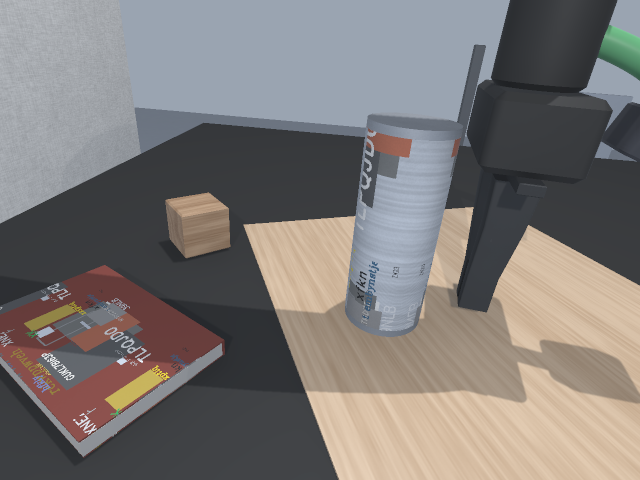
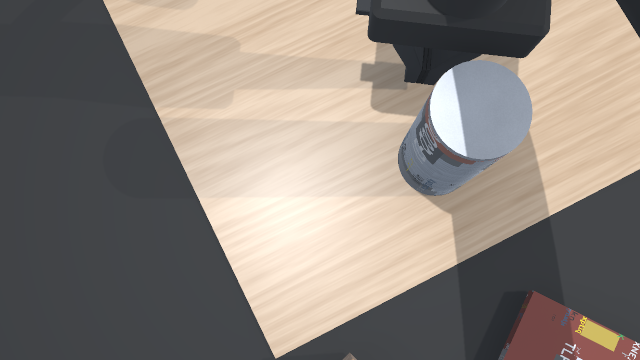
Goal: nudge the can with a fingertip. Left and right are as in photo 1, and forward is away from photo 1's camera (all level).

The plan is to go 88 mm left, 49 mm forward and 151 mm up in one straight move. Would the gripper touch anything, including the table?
Yes.
